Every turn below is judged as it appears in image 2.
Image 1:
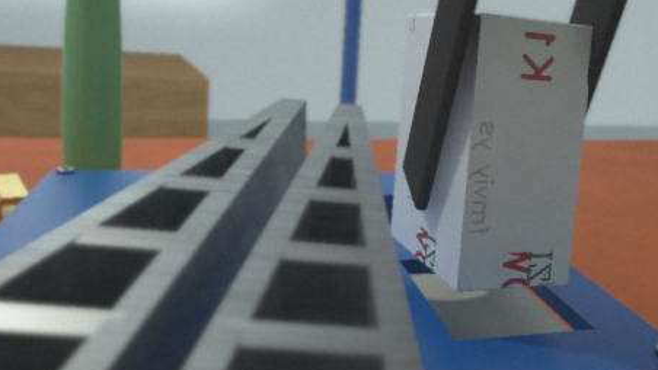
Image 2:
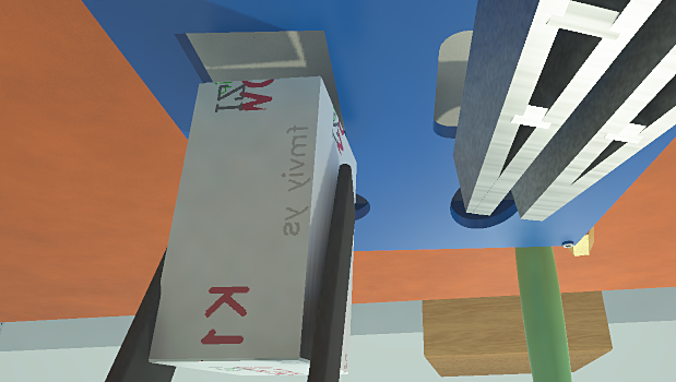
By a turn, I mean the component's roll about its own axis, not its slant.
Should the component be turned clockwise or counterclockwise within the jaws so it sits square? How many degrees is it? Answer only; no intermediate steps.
Clockwise, 5°

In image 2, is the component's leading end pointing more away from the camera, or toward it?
Away
